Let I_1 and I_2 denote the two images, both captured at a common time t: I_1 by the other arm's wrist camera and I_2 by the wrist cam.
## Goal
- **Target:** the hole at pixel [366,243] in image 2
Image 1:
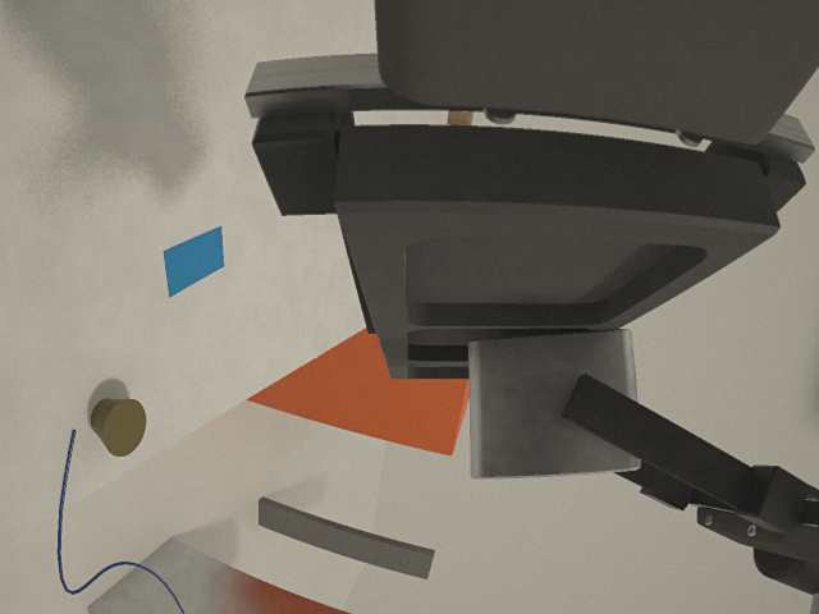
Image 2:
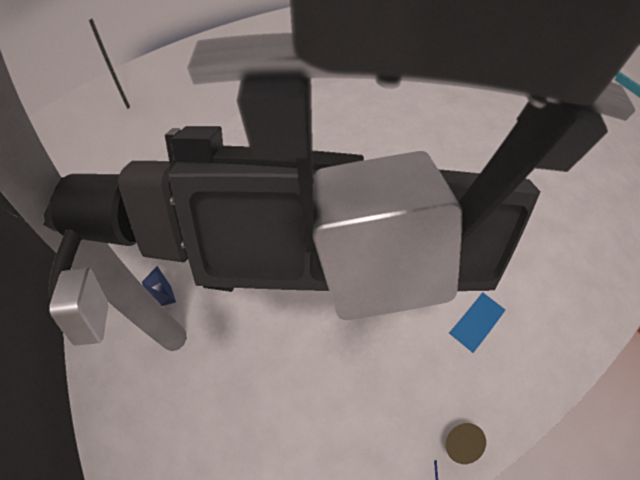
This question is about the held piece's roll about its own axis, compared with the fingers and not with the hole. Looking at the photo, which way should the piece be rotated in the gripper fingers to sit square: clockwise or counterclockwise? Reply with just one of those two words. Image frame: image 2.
clockwise
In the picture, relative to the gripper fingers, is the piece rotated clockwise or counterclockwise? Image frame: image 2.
It's rotated counterclockwise.
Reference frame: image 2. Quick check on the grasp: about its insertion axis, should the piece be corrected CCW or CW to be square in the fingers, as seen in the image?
CW
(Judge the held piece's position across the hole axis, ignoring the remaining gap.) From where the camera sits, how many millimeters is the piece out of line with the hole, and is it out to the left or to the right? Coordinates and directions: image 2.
11 mm, to the right
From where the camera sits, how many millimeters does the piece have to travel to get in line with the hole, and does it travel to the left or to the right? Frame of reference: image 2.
11 mm, to the left
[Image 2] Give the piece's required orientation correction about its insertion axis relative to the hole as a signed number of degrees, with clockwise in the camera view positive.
15.2°
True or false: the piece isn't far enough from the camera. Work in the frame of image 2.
True
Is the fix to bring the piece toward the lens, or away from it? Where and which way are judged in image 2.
Away from the lens, 22 mm.
